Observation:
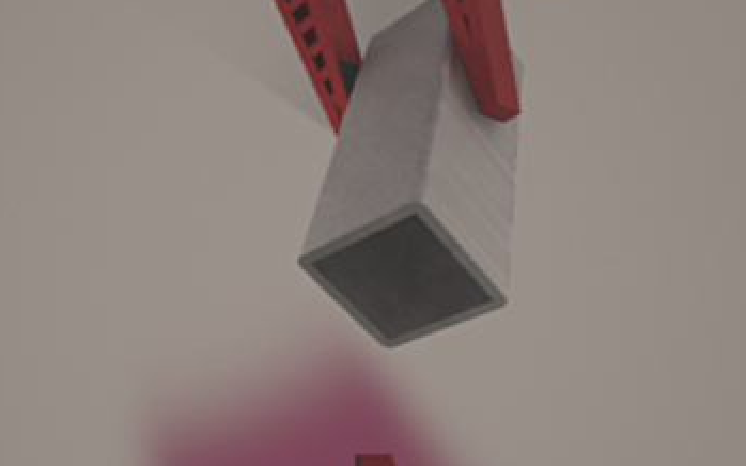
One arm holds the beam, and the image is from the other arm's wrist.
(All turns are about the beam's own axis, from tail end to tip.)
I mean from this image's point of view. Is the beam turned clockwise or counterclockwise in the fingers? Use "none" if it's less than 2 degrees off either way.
Clockwise

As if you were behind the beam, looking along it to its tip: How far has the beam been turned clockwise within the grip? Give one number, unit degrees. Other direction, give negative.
-4
